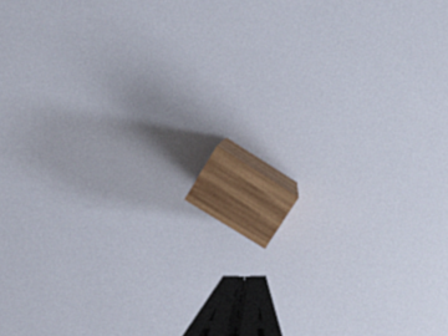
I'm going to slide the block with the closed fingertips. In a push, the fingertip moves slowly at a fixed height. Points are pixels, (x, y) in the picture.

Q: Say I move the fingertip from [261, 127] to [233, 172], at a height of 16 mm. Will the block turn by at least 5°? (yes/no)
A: yes
